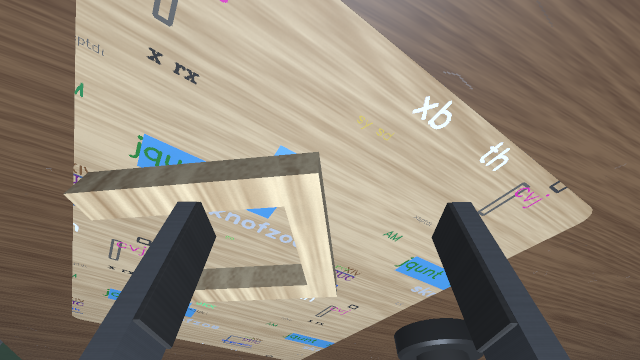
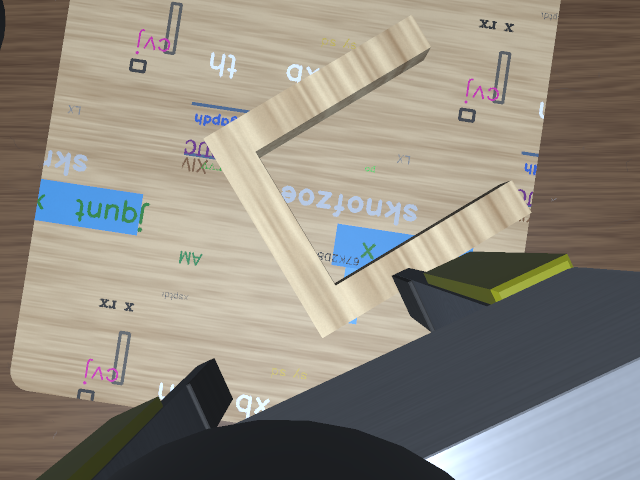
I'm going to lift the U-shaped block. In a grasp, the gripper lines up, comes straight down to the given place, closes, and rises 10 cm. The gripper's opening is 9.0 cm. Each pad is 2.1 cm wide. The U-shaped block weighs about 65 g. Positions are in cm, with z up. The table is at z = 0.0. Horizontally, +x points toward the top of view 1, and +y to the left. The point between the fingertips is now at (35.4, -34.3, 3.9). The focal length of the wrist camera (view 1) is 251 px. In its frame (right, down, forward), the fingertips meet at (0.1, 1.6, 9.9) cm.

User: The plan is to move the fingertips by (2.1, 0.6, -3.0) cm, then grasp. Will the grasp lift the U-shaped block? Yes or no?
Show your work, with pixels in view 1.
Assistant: Open fingertips: (205, 134) and (413, 134)
Their height above the table: 0.9 cm
Way in: clear.
Between the pads: nothing. They close 0.4 cm to the side of it.
Answer: No

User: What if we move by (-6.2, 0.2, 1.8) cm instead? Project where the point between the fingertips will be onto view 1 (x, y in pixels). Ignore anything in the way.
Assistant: (317, 329)

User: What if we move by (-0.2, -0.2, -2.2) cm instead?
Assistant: (327, 186)

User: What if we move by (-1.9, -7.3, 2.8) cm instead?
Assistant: (527, 316)
